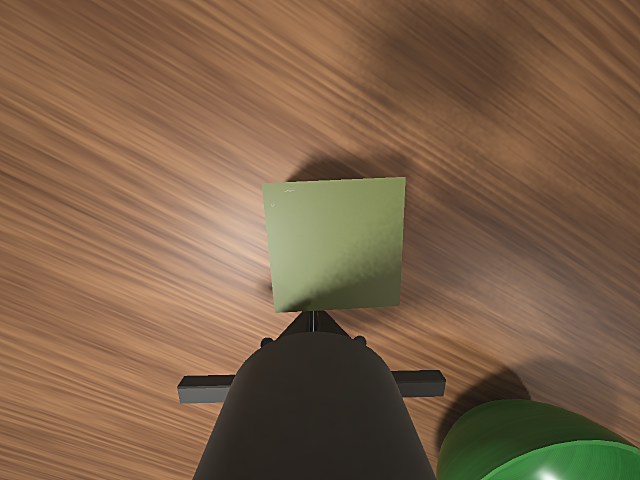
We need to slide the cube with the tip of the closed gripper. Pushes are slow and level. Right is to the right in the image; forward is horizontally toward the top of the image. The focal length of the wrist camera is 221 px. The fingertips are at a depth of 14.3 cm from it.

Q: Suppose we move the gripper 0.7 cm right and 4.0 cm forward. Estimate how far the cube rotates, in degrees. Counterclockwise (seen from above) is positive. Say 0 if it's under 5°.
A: 0

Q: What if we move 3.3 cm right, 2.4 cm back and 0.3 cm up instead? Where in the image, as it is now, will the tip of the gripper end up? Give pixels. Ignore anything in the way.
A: (363, 345)

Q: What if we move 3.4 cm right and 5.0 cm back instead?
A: (362, 373)

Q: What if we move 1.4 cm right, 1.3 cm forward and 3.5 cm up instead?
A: (342, 326)

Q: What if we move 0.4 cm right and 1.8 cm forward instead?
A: (319, 284)

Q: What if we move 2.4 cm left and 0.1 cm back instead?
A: (277, 313)

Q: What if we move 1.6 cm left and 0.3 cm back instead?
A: (289, 315)
